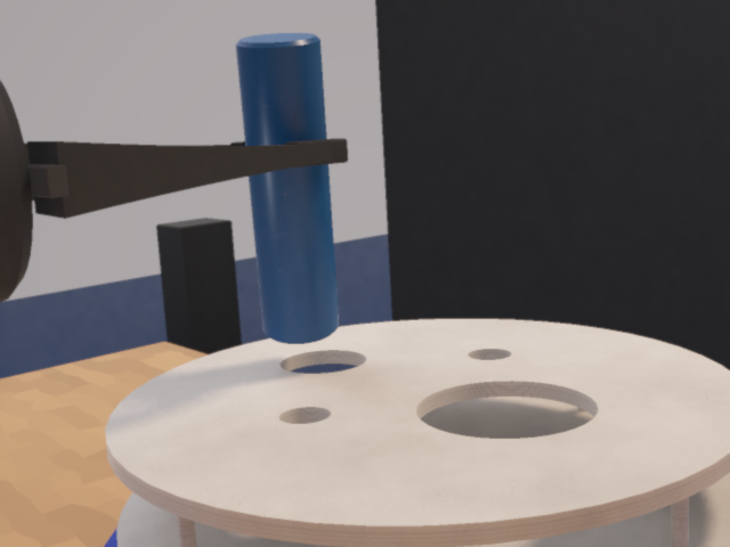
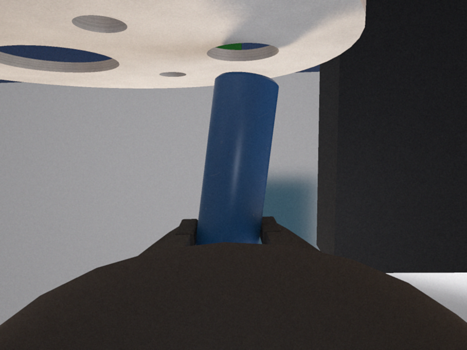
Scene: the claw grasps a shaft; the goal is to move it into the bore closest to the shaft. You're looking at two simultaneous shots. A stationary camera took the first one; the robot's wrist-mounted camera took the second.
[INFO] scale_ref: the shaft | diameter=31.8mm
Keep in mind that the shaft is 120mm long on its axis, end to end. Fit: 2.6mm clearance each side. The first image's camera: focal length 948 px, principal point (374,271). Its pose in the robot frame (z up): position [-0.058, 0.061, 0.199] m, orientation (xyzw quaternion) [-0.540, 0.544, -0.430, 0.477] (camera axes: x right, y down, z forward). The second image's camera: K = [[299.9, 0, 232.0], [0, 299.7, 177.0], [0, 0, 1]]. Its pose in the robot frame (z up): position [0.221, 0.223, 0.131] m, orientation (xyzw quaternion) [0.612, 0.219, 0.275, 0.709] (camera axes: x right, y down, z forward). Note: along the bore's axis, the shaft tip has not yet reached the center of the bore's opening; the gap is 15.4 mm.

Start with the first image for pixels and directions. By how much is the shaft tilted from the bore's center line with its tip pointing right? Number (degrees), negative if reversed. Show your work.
Tip at (301,329)
50 mm back along its center line: (292,216)
If it were straight, that would be at (293,211)
The difference has a component of 1.0 px left
At about 2.47 px/mm, that's 1.0 / 2.47 = 0.4 mm
Its back end leans asin(0.4 / 50) = 0° that way
Answer: 0
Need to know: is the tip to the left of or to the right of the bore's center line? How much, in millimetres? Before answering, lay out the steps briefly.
Tip at (301,329), bore at (323,361)
Gap along the axis ≈ 15.4 mm
Pushed straight in, it lands at (303,365)
Its miss has a component of 19.6 px left
Scale that way ≈ 2.36 px/mm
Offset = 19.6 / 2.36 = 8.3 mm
Answer: left, 8.3 mm
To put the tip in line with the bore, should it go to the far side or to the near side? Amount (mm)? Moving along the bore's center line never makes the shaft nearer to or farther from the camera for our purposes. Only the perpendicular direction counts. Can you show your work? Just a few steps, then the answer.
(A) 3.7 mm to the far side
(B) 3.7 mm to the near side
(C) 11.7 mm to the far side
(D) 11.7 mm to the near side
The first image: tip at (301,329), bore at (323,361)
The second image: tip at (247,81), bore at (242,53)
Let g be the gap along the axis, d the offset away from the first image's camera, and s the offset to the right in the first image
s ≈ -8.3 mm
In the first image it looks 13.8 mm out along the axis: 0.96 g + 0.26 d = 13.8
In the second image it looks 1.9 mm across the axis (right is positive): 0.8 d - 0.59 s = 1.9
Solving: g = 15.4 mm, d = -3.7 mm
Answer: A
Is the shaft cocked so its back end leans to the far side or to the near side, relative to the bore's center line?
near side
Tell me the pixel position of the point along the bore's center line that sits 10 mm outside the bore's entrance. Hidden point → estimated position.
(321,338)
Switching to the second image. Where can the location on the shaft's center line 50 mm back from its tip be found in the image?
(234,181)
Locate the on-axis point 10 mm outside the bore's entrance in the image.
(243,73)
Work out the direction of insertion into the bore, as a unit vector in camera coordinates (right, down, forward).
[-0.03, -0.99, -0.16]
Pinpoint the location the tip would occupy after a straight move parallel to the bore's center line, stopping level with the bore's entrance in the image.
(246,48)
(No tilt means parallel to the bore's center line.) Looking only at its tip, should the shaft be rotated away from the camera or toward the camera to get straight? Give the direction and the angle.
Toward the camera, 7°
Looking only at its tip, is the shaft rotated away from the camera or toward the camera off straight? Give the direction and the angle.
Away from the camera, 7°
